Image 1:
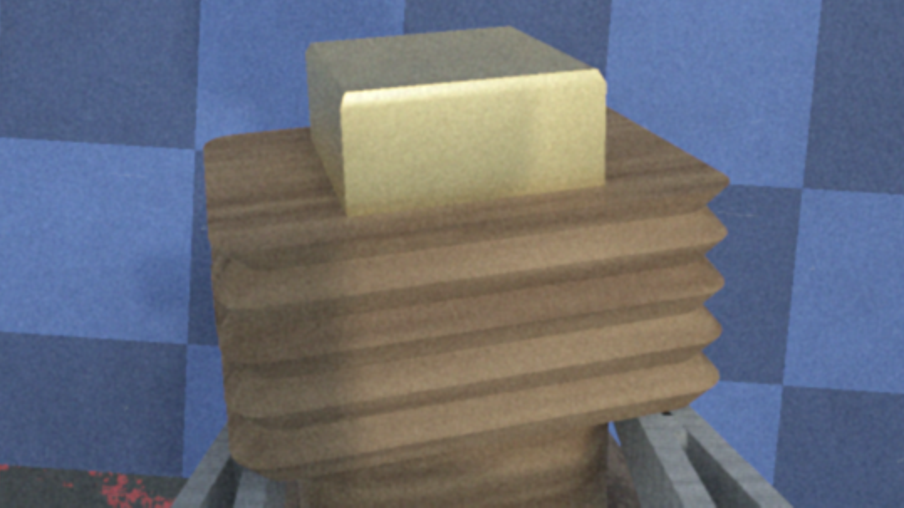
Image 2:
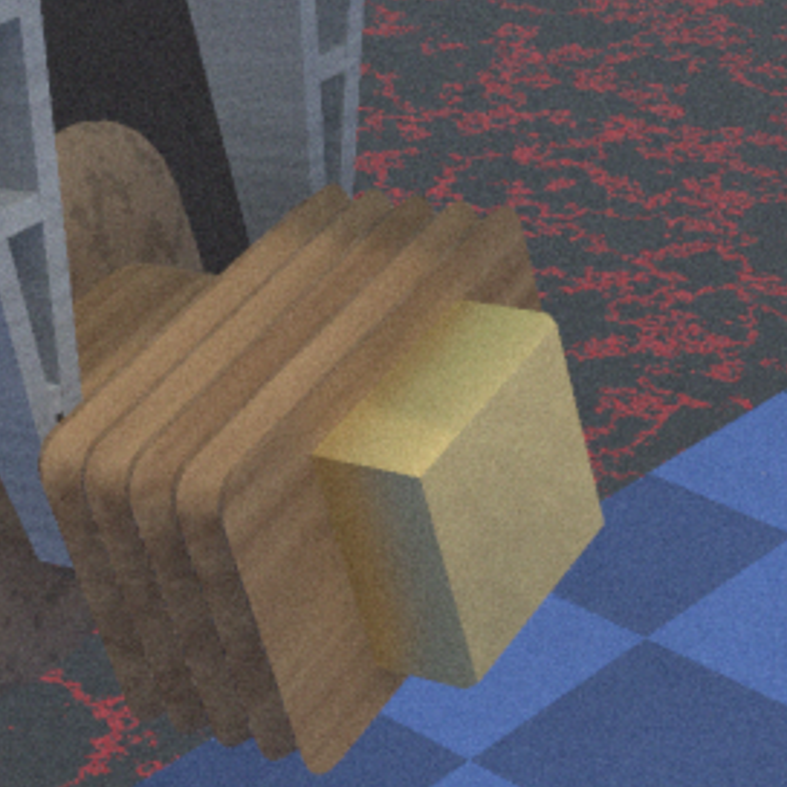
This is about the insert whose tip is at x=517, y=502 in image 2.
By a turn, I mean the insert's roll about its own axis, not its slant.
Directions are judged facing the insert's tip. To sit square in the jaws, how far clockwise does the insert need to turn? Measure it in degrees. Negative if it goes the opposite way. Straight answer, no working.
12
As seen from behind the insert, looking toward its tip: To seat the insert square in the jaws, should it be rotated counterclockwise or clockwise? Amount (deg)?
counterclockwise, 12 degrees
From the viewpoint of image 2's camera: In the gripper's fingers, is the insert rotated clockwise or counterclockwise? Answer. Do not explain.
counterclockwise
